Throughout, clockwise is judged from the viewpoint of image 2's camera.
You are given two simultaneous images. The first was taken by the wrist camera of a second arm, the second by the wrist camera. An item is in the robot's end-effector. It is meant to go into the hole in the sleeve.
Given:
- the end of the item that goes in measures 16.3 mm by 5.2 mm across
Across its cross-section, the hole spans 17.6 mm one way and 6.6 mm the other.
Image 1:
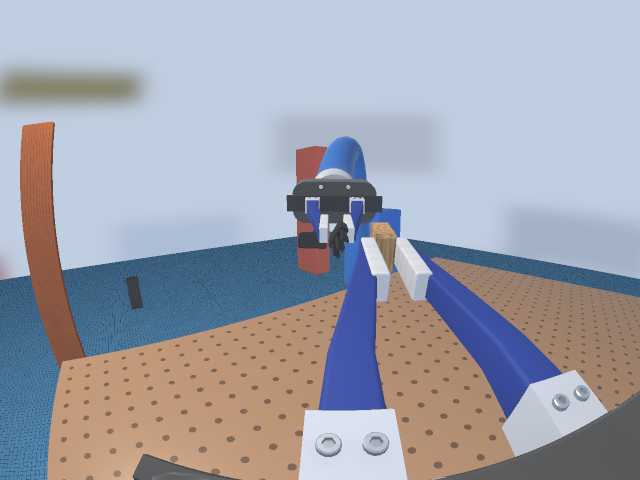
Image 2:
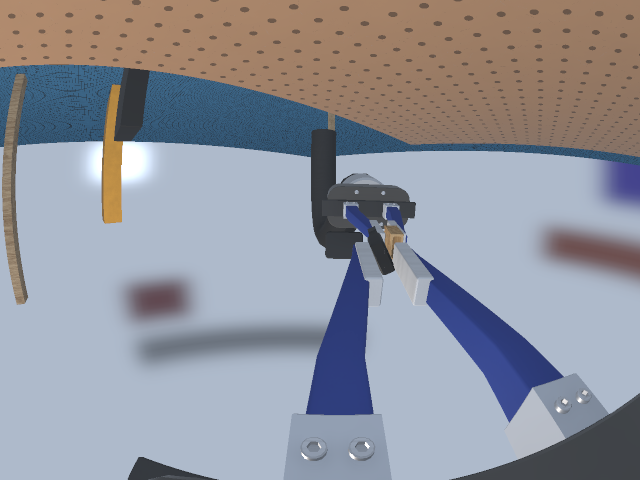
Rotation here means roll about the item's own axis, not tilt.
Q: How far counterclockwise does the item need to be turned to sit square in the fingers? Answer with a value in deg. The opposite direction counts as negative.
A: -28
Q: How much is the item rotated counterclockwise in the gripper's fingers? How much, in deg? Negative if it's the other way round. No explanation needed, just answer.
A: +28
